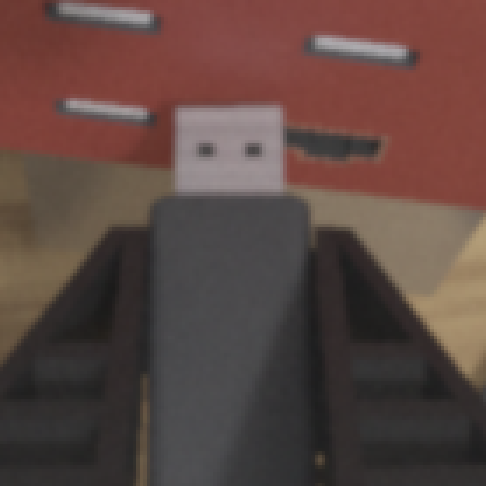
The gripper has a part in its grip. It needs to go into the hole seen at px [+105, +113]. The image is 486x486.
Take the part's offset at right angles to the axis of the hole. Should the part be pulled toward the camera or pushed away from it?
pushed
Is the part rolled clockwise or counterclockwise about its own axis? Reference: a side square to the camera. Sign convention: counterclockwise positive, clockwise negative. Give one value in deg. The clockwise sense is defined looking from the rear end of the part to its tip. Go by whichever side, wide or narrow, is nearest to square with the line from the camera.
0
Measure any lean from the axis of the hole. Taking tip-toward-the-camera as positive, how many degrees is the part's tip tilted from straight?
-6 degrees
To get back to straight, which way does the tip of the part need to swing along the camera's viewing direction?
Toward the camera
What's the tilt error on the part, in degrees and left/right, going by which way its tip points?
6° left
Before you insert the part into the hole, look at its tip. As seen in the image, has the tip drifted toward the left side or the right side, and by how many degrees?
The left side, 6 degrees
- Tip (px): [229, 115]
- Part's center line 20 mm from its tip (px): [230, 277]
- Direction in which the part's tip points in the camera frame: [-0.03, -0.89, 0.46]
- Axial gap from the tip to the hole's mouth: 2.9 mm
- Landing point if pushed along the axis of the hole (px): [232, 91]
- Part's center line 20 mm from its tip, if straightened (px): [208, 282]
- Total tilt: 9°
